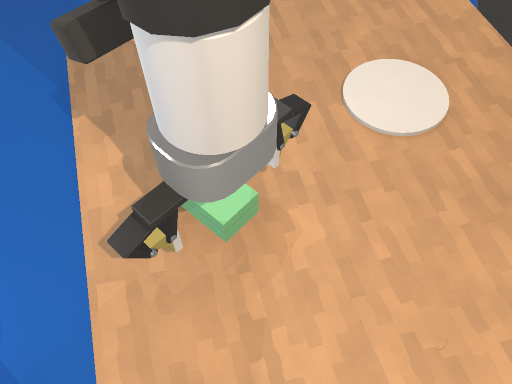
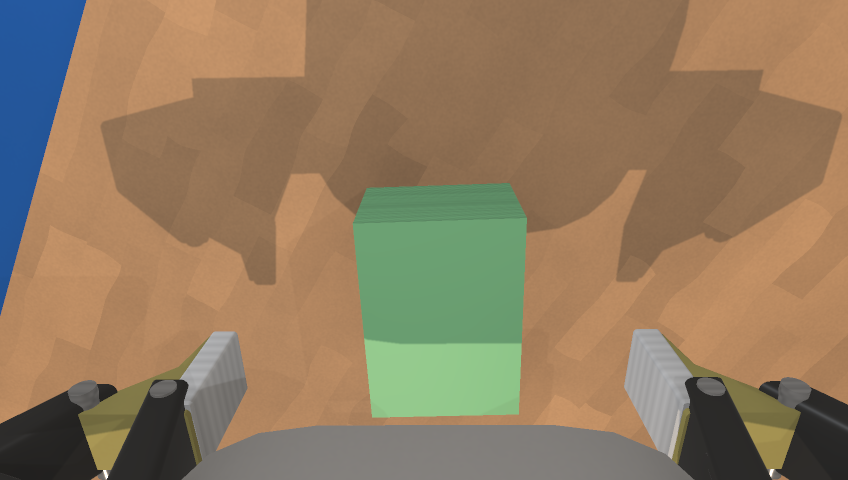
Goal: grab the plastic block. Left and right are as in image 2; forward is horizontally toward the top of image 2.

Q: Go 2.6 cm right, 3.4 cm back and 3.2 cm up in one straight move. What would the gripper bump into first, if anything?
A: Nothing
